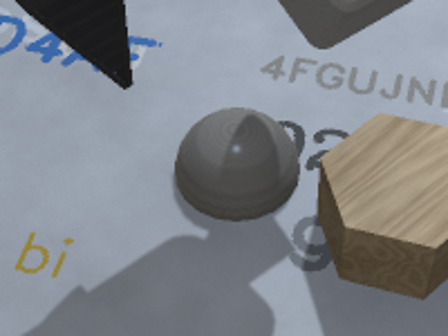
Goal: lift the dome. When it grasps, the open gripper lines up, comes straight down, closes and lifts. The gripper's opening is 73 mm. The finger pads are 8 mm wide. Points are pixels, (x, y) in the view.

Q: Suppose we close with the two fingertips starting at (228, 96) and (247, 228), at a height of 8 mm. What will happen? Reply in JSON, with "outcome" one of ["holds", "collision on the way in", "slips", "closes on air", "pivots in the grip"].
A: {"outcome": "holds"}
